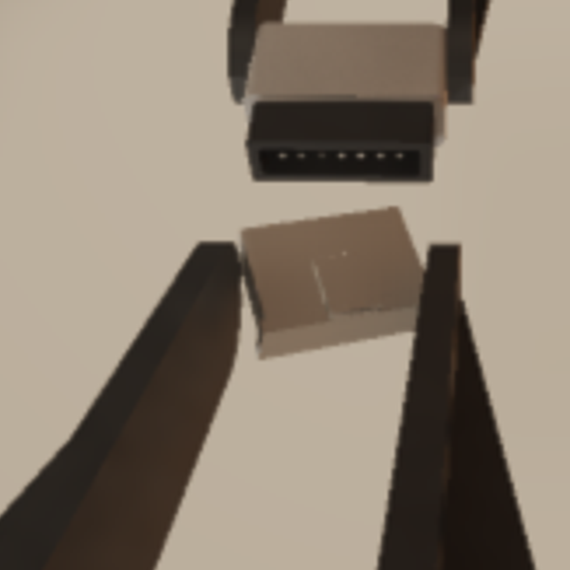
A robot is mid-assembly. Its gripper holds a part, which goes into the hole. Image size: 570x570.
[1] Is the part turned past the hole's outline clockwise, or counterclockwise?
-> clockwise

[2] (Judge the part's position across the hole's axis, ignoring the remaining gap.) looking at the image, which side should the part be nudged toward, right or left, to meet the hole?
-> right

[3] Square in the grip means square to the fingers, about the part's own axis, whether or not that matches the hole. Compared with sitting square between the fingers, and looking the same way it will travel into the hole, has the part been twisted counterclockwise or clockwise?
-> clockwise

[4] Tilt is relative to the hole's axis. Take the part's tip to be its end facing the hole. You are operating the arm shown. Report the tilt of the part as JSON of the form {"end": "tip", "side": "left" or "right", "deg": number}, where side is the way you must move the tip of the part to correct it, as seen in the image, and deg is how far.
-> {"end": "tip", "side": "right", "deg": 21}

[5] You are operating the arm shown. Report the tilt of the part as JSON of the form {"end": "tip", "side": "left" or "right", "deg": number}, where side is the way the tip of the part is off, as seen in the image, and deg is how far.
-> {"end": "tip", "side": "left", "deg": 21}

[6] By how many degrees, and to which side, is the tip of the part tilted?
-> 21° to the left
